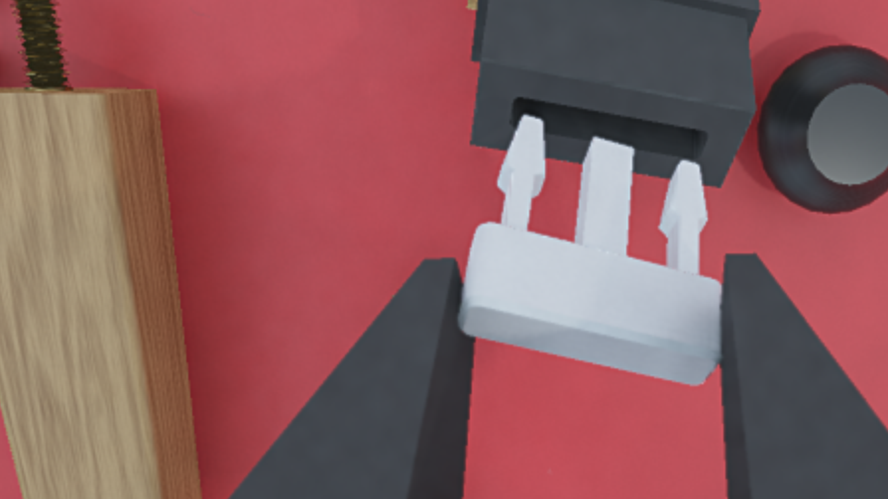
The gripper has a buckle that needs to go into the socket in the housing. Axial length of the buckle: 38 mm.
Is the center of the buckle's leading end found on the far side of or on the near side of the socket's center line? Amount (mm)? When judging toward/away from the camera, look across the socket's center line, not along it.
3.2 mm to the near side

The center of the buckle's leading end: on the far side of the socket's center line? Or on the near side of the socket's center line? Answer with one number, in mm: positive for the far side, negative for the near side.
-3.2

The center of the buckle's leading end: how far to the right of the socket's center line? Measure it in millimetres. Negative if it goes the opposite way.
-0.2

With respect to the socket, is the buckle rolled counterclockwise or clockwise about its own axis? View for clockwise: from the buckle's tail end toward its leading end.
Clockwise

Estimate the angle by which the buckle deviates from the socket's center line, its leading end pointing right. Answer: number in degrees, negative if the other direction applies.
3

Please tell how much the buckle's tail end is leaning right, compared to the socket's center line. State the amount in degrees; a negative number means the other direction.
-3

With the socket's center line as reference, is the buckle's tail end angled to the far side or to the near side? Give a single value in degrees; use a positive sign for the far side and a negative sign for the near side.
-1

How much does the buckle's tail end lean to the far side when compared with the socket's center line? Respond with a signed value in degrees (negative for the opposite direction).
-1

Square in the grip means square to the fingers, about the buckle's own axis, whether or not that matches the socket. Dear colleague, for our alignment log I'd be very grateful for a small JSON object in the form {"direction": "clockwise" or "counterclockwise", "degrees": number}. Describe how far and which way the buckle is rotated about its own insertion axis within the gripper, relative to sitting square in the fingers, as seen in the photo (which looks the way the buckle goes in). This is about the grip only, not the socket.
{"direction": "clockwise", "degrees": 20}

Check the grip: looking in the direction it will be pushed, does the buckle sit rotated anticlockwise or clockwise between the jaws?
It sits rotated clockwise between the jaws.

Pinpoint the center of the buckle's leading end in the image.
[608, 154]

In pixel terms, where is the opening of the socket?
[609, 129]

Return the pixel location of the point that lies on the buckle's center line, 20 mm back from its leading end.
[599, 248]

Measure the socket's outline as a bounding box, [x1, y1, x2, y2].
[508, 95, 710, 160]

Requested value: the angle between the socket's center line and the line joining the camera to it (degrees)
42

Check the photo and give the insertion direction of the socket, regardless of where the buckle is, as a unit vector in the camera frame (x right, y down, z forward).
[0.00, -0.83, 0.56]

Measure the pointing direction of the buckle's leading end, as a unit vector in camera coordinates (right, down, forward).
[0.05, -0.82, 0.57]

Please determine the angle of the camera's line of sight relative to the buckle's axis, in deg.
43

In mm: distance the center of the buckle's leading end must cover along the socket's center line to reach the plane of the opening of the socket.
9.2 mm

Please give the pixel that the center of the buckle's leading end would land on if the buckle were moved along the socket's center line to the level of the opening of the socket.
[608, 114]

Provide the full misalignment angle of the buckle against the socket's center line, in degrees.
3

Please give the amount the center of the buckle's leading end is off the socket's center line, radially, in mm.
3.2
